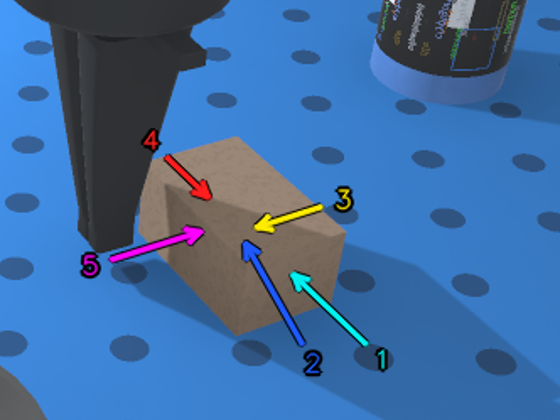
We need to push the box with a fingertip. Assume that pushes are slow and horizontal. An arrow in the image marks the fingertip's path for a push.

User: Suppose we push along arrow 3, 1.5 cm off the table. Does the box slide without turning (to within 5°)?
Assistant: Yes.
